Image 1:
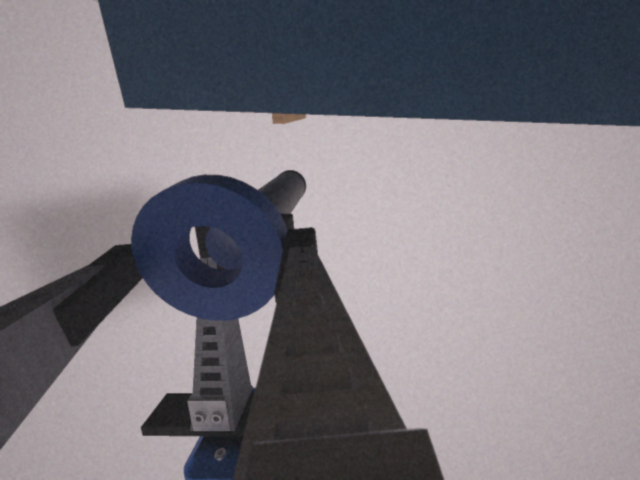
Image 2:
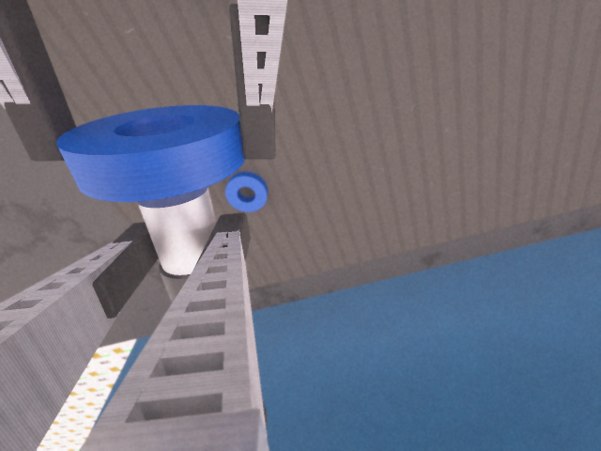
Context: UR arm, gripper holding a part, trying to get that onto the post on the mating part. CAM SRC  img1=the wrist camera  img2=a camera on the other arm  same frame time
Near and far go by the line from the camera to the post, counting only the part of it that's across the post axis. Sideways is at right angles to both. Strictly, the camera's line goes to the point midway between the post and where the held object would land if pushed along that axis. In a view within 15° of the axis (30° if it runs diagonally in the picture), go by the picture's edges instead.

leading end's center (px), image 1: x=221, y=242
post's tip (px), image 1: x=232, y=245
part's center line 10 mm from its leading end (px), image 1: x=210, y=255
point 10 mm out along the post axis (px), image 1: x=222, y=256
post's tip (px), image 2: x=173, y=193
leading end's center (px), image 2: x=168, y=164
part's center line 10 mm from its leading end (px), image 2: x=157, y=131
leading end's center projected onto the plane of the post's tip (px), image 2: x=175, y=188
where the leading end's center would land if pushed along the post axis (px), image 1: x=229, y=235

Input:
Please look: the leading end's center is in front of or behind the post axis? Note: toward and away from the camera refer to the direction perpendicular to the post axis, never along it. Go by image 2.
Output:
behind

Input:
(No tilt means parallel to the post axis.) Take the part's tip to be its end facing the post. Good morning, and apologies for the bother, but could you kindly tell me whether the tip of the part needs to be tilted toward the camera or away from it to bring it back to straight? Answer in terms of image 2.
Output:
Toward
